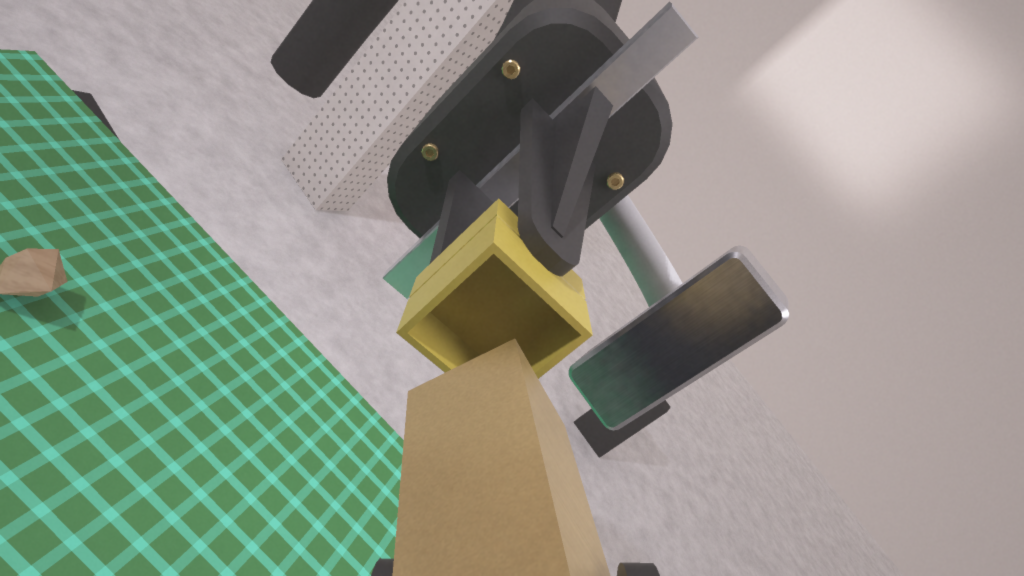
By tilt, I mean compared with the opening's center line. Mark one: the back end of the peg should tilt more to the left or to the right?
left

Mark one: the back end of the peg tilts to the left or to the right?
right

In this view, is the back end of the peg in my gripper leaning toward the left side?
No

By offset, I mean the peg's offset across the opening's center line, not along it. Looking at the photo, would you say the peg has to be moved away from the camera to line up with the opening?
No

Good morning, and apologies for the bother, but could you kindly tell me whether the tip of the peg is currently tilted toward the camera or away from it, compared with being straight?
Away

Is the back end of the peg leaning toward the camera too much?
Yes

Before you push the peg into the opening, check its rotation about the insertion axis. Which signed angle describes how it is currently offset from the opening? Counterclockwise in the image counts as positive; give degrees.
-18°

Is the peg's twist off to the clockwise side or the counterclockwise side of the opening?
clockwise

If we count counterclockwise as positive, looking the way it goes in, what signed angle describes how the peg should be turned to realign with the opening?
18°
